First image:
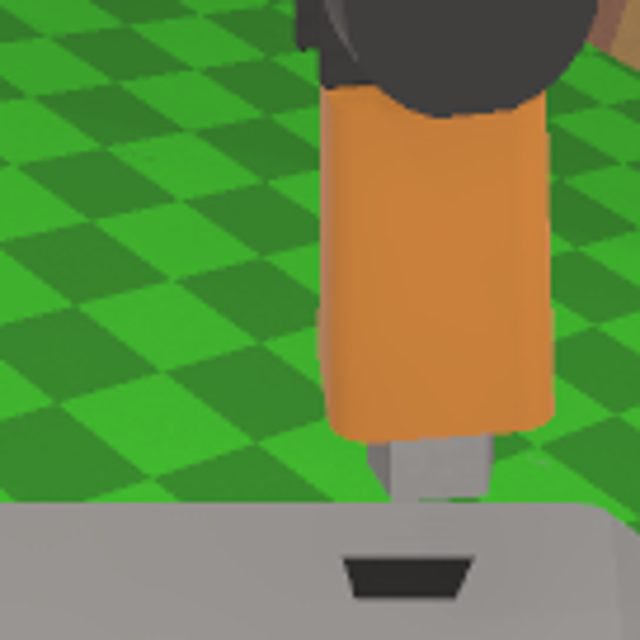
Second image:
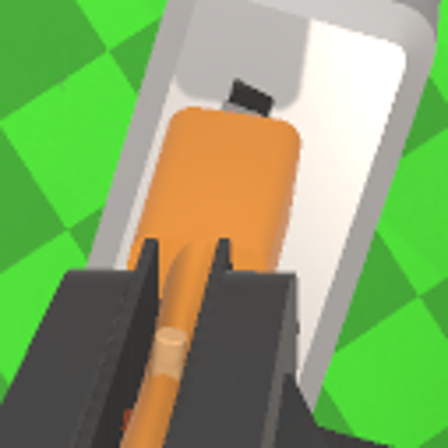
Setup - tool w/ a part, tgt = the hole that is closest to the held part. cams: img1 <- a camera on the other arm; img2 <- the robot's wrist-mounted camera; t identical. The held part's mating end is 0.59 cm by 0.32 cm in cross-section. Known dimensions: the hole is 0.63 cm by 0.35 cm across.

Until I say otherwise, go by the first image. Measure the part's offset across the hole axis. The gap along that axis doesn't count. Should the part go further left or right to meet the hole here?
left
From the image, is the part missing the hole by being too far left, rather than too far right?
No
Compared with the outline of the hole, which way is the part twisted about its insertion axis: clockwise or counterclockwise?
It's twisted counterclockwise.
